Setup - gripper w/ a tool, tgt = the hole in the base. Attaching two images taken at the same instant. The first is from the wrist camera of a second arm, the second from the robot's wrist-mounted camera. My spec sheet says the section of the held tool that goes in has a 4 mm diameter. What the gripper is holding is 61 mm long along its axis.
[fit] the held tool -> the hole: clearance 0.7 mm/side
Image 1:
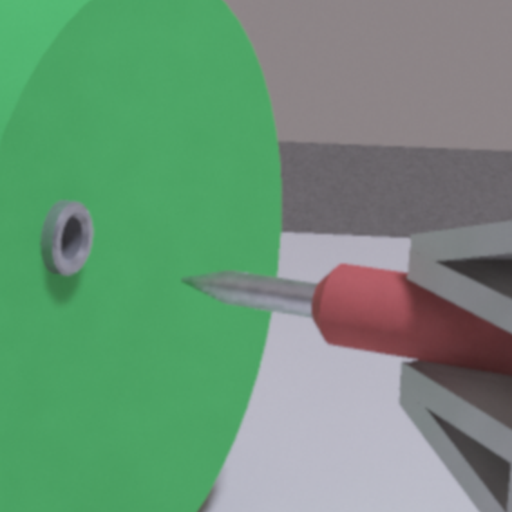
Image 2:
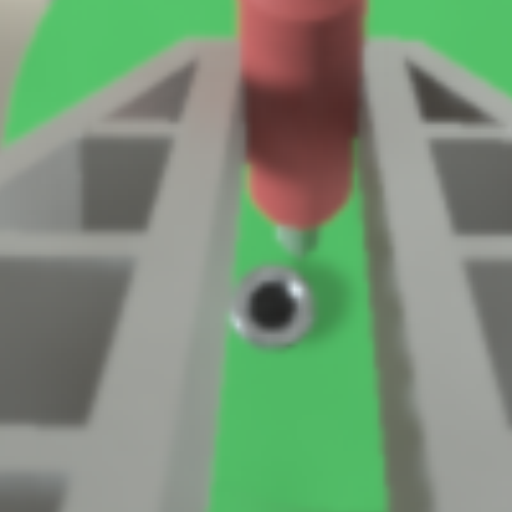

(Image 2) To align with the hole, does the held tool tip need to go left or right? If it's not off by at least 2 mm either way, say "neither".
left
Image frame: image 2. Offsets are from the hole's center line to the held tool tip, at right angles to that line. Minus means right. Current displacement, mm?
-2.9 mm
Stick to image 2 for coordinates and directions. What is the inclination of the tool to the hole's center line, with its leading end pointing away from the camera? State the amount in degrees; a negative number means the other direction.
0
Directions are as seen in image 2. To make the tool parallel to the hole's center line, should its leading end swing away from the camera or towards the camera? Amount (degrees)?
0°
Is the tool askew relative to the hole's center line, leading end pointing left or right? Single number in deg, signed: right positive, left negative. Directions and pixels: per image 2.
0
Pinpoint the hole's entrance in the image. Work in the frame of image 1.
[75, 239]
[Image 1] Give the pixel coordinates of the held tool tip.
[182, 279]
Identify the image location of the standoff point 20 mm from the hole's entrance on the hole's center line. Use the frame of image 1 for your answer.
[221, 261]
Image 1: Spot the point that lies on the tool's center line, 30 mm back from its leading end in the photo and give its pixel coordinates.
[420, 317]
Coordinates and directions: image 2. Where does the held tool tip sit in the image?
[300, 255]
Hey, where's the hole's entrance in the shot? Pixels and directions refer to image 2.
[272, 303]
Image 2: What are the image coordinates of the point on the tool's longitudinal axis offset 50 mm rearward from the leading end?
[302, 21]
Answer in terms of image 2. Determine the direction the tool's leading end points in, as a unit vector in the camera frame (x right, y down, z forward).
[-0.01, 0.56, 0.83]
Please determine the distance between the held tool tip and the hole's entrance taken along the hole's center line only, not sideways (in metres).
0.0150 m
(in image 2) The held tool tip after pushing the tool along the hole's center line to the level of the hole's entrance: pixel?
[299, 303]
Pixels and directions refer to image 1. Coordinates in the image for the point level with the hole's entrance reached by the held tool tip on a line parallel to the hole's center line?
[74, 262]
